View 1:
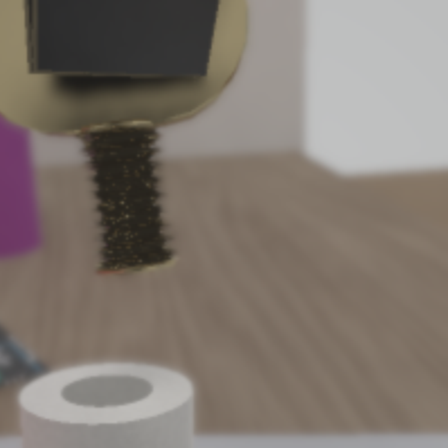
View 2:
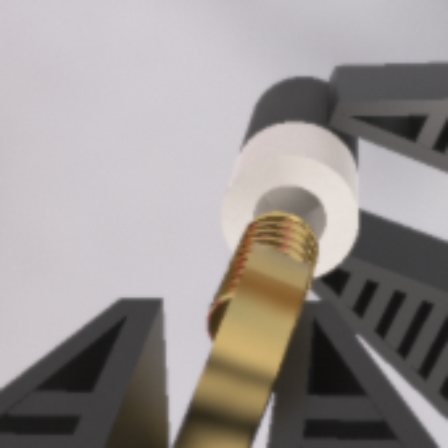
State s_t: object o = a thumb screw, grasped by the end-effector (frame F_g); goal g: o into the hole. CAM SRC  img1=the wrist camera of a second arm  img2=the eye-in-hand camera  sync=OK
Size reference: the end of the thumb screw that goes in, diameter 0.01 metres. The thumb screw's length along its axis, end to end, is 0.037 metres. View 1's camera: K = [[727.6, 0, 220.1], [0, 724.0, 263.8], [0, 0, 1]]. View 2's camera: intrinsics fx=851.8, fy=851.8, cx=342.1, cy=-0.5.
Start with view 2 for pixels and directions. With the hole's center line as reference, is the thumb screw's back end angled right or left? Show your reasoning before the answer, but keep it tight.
Leading end at (280, 244)
30 mm back along its center line: (212, 434)
If it were straight, that would be at (252, 414)
The difference has a component of 35.8 px left
At about 11.1 px/mm, that's 35.8 / 11.1 = 3.2 mm
Its back end leans asin(3.2 / 30) = 6° that way, so its leading end points right
So: left

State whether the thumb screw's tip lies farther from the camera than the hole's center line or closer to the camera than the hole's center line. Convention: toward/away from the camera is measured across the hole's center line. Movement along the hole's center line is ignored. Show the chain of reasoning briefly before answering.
View 2: leading end at (280, 244), hole at (289, 219)
View 1: leading end at (137, 269), hole at (107, 389)
Let g be the gap along the axis, d the offset away from view 2's camera, and s the offset to the right in view 2
s ≈ -0.6 mm
In view 2 it looks 3.1 mm out along the axis: 0.47 g + 0.88 d = 3.1
In view 1 it looks 13.2 mm out along the axis: 0.94 g - 0.03 d - 0.34 s = 13.2
Solving: g = 13.7 mm, d = -3.8 mm
So: closer

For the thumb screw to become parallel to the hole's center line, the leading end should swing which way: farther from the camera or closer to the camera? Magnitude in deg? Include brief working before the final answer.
Leading end at (280, 244)
30 mm back along its center line: (212, 434)
If it were straight, that would be at (252, 414)
The difference has a component of 27.6 px farther from the camera
At about 9.49 px/mm, that's 27.6 / 9.49 = 2.9 mm
Its back end leans asin(2.9 / 30) = 6° that way, so its leading end points closer to the camera
So: 6° farther
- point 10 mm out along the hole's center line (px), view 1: (104, 304)
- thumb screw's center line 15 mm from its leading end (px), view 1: (119, 135)
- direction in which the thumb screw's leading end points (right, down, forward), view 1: [0.12, 0.99, 0.10]
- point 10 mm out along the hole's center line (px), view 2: (283, 256)
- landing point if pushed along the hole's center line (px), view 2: (289, 194)
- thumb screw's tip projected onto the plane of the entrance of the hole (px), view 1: (140, 385)

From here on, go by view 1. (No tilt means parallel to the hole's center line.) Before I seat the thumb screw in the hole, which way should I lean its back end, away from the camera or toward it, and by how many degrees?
Toward the camera, by 6 degrees.

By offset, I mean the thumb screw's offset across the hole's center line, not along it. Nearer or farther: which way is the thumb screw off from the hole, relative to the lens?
Farther

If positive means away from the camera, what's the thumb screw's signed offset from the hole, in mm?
+1.0 mm

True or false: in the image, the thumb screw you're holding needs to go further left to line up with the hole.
True
